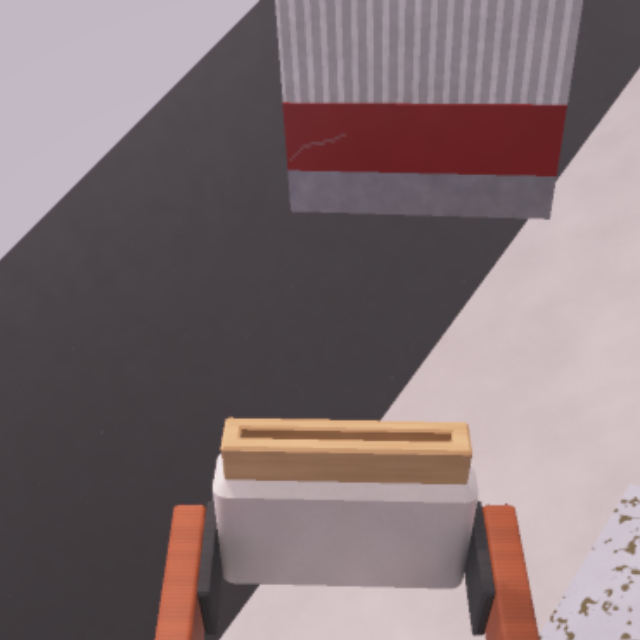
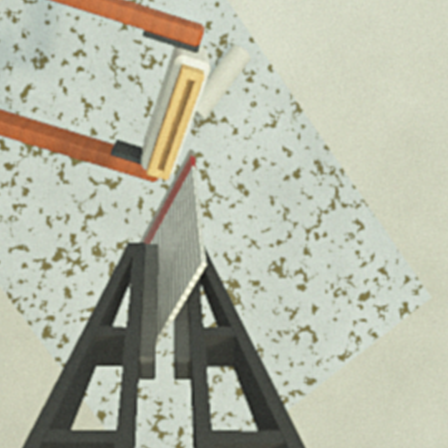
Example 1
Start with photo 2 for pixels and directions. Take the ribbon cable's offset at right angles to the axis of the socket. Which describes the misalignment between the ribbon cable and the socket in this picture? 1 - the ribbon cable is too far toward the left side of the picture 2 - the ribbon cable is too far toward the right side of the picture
1

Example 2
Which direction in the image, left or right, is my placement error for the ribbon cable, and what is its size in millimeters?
Left, 2.1 mm

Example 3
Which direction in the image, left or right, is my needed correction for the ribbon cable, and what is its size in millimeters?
Right, 2.1 mm

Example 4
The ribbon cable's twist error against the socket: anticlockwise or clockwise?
The twist error is clockwise.

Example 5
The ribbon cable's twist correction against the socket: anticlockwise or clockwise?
The twist correction is anticlockwise.

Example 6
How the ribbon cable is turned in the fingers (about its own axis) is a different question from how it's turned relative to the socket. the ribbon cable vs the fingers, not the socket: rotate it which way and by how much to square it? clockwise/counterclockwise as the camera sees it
counterclockwise, 26.1°

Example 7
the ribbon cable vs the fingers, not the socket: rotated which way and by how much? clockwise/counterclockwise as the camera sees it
clockwise, 26.1°

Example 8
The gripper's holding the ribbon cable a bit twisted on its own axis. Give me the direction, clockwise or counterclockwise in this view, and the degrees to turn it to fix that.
Counterclockwise, 26.1°

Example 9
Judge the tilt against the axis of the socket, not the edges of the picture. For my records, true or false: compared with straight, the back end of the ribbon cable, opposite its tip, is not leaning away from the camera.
True

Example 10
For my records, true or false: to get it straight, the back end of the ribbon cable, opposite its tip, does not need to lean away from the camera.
False

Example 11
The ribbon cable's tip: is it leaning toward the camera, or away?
away

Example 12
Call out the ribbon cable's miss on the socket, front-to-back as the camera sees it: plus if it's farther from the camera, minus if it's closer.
+5.8 mm

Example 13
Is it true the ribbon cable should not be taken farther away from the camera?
Yes

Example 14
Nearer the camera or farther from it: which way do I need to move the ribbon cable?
Nearer the camera.
